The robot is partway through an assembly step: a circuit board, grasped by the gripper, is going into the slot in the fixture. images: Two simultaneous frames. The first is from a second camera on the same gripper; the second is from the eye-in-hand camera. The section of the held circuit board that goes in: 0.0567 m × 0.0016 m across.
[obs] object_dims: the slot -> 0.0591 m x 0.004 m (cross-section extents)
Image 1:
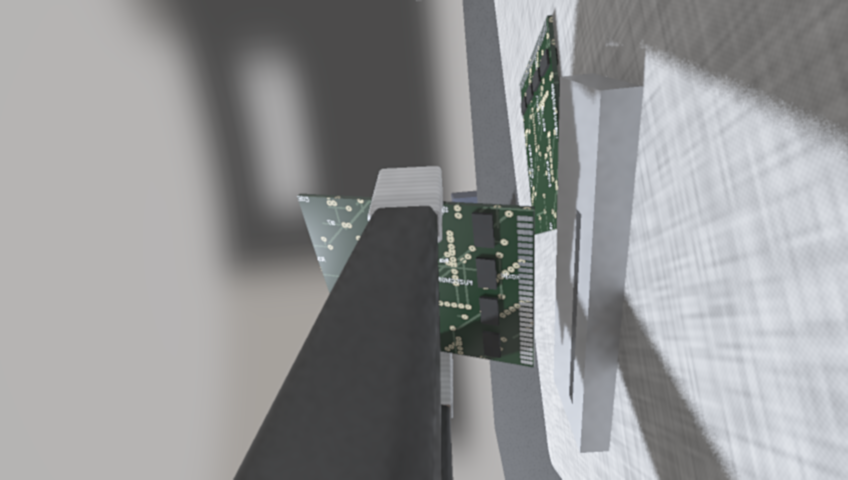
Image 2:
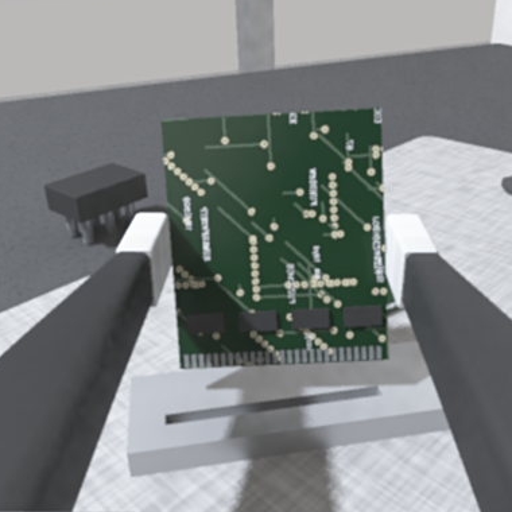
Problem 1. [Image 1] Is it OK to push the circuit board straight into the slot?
No. Tilt the circuit board's tail end 12° down in the image and 16° closer to the camera, pivoting on its leading end. Roll it 10° counterclockwise, as seen from its tail end. Shift the circuit board 6 mm down in the image and 2 mm closer to the camera. Then push it straight in.
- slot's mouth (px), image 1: (574, 315)
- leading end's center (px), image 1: (534, 296)
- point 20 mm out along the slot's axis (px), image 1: (498, 321)
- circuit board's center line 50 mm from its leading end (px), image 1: (370, 277)
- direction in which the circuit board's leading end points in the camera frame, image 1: [0.94, 0.08, -0.34]
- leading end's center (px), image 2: (284, 363)
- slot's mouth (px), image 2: (275, 404)
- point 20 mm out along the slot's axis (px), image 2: (273, 344)
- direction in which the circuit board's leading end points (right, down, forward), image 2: [0.05, 0.99, 0.13]
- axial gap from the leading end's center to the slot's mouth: 9 mm
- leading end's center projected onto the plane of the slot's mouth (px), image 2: (284, 391)
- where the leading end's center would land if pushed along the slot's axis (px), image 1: (569, 294)
